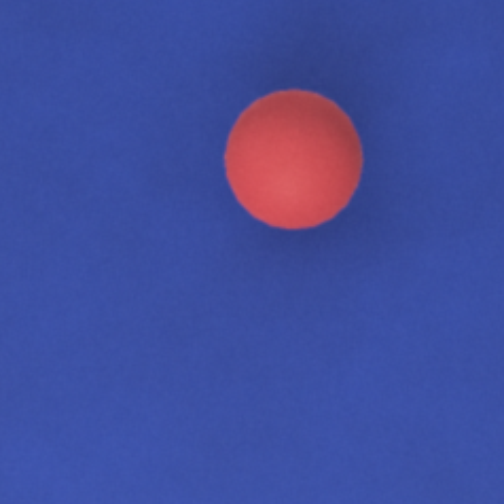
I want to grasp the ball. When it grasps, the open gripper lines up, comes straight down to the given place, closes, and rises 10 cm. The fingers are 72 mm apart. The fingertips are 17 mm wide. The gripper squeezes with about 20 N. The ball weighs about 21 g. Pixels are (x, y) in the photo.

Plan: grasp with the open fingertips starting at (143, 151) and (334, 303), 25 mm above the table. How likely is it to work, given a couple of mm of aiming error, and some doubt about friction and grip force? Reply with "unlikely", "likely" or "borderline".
unlikely
